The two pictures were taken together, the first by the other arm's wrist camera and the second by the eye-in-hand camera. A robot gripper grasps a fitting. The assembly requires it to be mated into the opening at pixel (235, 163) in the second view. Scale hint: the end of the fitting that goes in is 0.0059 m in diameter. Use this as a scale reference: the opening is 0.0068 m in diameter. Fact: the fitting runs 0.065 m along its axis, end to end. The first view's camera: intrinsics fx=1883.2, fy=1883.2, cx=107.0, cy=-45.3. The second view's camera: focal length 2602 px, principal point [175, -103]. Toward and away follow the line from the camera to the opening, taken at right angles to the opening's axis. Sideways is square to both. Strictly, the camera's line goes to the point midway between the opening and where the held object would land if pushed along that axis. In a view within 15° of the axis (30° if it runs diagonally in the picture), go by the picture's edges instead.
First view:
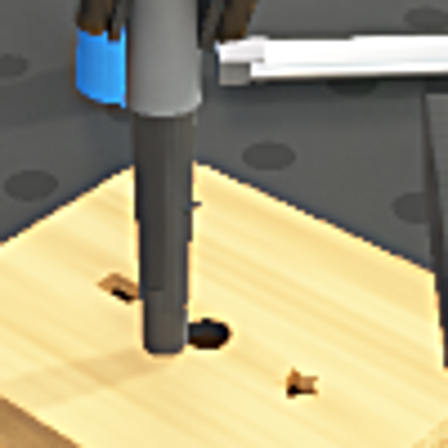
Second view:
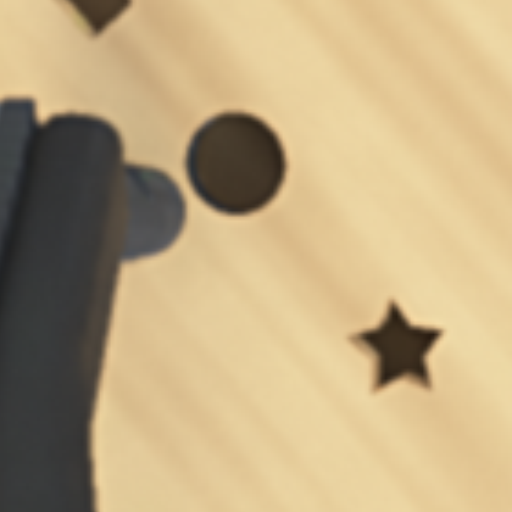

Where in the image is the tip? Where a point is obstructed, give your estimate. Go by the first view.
[164, 345]

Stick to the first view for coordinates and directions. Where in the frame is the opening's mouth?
[206, 334]

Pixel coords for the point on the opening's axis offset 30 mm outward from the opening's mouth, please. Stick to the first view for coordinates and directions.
[201, 143]

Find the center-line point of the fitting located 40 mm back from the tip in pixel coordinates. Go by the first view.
[162, 63]

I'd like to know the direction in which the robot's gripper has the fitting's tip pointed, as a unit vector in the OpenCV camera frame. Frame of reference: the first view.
[0.02, 0.95, 0.33]

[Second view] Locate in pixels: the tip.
[143, 212]

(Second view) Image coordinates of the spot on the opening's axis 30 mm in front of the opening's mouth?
[101, 208]

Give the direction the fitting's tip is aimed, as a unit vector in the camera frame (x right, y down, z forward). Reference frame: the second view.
[0.23, 0.14, 0.96]

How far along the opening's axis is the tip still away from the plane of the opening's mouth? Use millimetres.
1.2 mm

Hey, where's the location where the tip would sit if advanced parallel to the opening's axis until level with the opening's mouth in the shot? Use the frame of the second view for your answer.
[147, 210]

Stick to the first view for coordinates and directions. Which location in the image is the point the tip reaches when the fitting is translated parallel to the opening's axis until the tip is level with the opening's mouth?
[164, 352]

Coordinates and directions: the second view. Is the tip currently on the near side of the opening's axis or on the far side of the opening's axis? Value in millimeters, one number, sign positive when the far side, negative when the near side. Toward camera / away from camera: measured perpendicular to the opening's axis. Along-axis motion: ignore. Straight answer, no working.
6.6

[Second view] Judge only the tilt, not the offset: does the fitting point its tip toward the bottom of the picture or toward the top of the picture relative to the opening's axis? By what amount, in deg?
down, 6.2°

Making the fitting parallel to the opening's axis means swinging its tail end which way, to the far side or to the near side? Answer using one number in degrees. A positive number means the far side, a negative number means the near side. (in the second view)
4.3
